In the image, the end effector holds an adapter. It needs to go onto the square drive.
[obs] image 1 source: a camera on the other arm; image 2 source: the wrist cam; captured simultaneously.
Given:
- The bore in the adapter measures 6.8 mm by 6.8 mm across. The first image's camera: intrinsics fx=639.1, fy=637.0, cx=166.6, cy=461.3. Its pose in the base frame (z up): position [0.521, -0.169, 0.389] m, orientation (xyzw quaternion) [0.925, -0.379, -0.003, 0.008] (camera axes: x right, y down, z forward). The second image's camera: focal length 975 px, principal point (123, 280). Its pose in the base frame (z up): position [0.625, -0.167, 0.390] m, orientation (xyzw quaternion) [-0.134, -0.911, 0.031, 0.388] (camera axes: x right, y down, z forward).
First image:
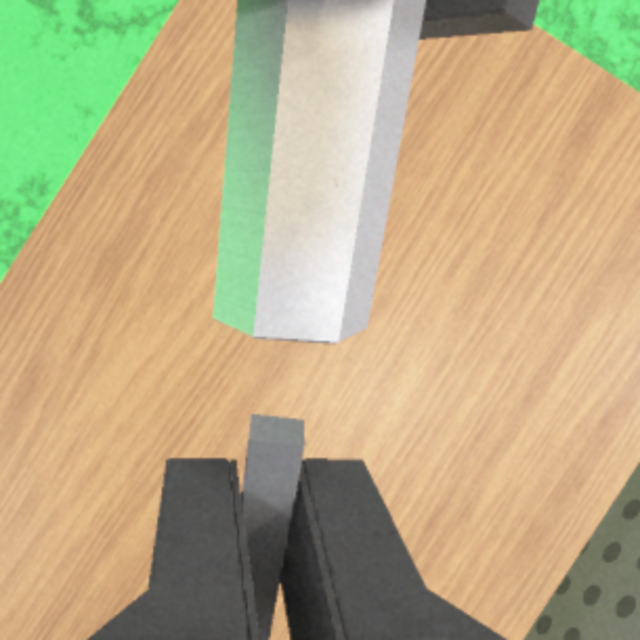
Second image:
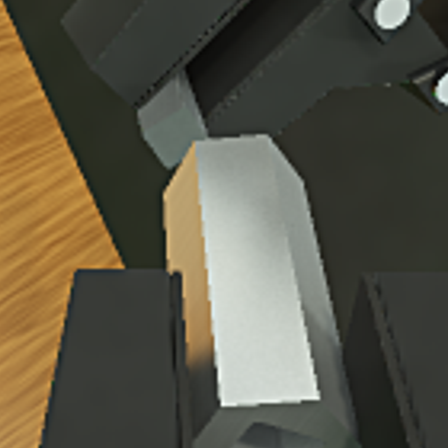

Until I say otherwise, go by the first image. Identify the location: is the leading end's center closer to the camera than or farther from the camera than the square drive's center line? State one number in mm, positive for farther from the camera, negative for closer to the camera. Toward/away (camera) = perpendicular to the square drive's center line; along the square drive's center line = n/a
-4.3
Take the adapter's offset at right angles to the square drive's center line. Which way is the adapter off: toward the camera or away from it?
Toward the camera, 4.3 mm.
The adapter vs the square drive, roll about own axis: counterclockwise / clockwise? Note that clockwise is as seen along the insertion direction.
counterclockwise
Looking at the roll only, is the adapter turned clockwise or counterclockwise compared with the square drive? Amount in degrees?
34.2° counterclockwise
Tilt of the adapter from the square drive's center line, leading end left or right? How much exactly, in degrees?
1.1° right
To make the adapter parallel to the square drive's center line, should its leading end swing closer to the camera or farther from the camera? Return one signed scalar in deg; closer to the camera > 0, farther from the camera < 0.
-7.7
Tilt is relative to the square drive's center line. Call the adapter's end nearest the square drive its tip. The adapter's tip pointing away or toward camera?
toward
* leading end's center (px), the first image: (289, 326)
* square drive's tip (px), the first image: (277, 429)
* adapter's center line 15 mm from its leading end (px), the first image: (310, 159)
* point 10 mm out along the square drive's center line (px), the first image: (289, 349)
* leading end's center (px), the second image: (232, 185)
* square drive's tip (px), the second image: (176, 138)
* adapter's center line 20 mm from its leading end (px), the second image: (250, 314)
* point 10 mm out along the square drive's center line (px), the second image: (190, 182)
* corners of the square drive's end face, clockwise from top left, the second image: (141, 133), (186, 105), (211, 143), (167, 169)
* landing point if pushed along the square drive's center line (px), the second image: (209, 123)
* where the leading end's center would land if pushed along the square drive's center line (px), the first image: (271, 447)
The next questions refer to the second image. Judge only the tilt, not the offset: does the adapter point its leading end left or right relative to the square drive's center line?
right
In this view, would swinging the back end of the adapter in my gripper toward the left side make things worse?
Yes
